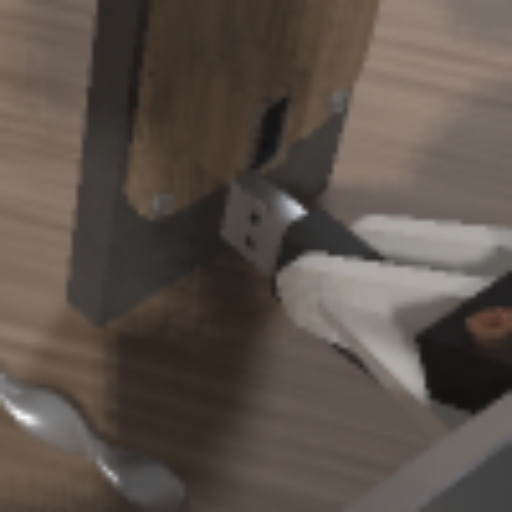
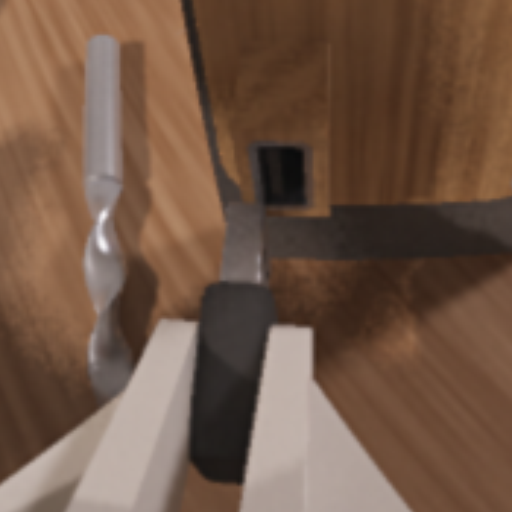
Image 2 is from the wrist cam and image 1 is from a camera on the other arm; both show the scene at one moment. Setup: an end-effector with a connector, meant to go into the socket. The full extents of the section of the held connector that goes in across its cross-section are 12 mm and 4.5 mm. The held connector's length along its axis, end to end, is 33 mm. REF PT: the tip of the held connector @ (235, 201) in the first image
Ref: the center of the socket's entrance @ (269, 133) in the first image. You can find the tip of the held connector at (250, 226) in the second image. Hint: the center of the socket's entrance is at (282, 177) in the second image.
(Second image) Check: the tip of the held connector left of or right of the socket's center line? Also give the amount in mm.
Left, 3.4 mm

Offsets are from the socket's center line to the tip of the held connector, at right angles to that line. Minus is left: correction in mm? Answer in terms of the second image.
3.4 mm

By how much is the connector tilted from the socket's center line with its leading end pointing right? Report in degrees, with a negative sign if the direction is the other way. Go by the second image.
0

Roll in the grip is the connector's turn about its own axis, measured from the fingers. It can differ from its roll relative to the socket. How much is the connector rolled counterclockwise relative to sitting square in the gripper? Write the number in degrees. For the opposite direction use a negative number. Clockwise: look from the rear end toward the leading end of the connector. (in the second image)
0

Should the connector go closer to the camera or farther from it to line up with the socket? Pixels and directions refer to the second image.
Closer

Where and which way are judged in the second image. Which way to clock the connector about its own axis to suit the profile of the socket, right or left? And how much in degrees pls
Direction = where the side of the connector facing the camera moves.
0 deg
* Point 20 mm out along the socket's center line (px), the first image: (373, 214)
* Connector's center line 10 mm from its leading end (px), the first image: (284, 241)
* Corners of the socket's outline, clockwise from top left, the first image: (263, 109), (289, 94), (275, 156), (249, 171)
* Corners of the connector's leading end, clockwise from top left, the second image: (228, 200), (265, 202), (271, 248), (237, 247)
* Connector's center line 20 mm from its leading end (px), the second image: (238, 370)
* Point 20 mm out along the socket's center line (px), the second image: (273, 335)
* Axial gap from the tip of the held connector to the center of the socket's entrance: 0.2 mm
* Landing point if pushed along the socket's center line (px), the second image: (251, 224)
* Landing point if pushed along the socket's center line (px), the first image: (235, 201)
